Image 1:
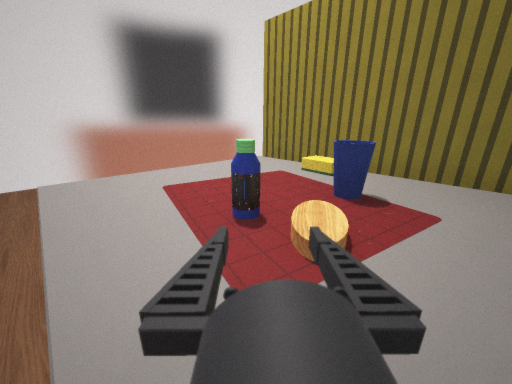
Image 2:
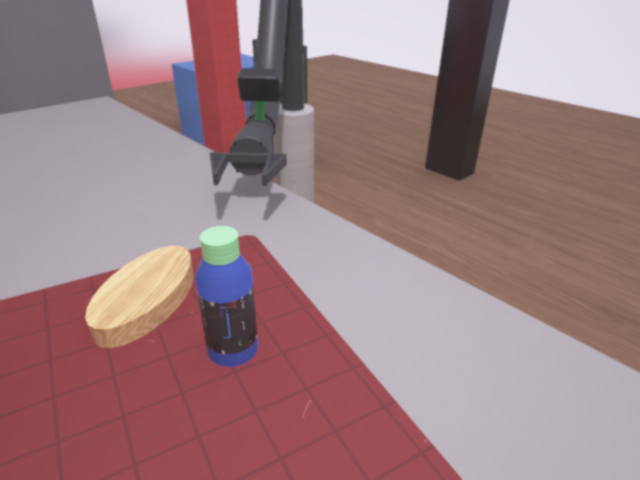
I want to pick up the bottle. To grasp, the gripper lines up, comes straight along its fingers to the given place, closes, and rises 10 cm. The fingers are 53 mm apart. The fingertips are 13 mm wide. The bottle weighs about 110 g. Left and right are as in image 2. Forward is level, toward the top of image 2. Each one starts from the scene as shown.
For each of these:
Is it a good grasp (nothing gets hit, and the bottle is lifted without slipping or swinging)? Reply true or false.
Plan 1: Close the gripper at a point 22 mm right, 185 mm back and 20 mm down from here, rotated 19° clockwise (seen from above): false
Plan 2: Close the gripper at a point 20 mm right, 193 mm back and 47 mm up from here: false
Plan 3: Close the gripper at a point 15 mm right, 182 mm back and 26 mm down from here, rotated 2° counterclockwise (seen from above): false
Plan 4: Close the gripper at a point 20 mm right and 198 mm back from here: true
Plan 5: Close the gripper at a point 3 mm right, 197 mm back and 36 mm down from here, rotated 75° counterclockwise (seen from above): false
